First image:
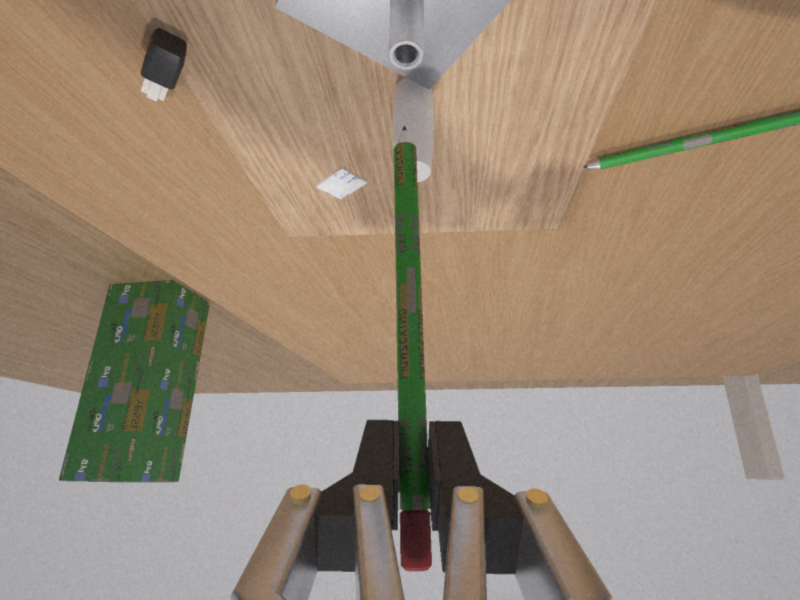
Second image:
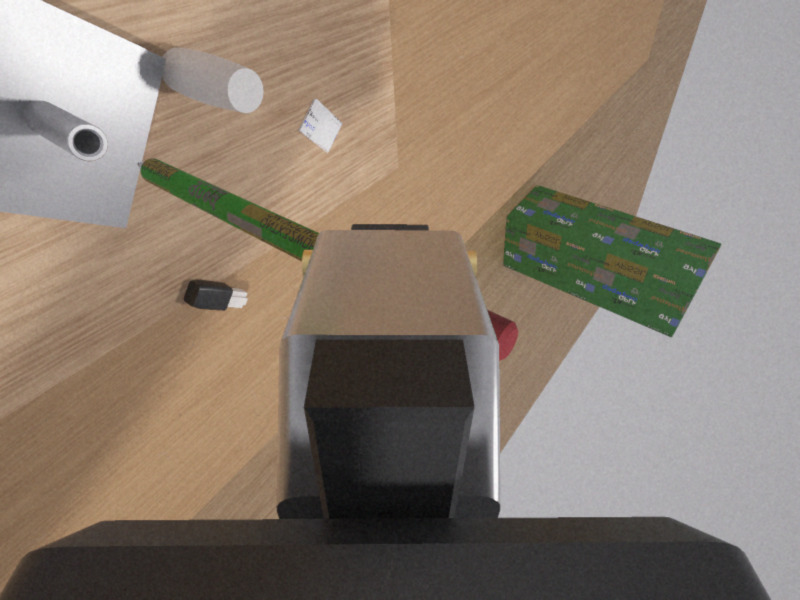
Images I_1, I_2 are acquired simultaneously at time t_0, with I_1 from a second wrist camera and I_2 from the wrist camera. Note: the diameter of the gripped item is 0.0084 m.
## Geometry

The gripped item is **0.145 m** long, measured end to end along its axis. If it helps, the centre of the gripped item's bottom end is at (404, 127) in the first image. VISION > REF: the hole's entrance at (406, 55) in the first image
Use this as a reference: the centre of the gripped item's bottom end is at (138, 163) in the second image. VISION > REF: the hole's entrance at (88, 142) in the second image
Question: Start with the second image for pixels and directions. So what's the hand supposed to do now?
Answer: Move the gripped item 2.1 mm down in the image and 2.1 mm toward the camera. Then guide it straight in.
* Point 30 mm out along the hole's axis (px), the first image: (405, 116)
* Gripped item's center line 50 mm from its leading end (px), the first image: (407, 246)
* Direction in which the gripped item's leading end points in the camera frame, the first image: [-0.02, -0.93, 0.36]
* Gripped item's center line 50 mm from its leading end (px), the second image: (220, 203)
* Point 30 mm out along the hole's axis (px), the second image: (126, 164)
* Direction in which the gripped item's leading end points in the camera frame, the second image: [-0.77, -0.38, 0.51]
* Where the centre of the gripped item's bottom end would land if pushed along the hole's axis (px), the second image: (96, 141)
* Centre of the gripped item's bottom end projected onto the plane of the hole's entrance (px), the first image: (405, 62)
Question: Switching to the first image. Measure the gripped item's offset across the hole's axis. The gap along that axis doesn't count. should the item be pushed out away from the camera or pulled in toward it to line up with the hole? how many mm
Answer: pulled in toward the camera, 3.0 mm
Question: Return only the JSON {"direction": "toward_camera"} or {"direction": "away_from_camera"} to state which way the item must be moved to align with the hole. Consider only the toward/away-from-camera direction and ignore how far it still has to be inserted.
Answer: {"direction": "toward_camera"}
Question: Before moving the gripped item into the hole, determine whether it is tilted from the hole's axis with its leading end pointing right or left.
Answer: Left
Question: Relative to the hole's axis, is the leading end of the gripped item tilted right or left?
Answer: Left
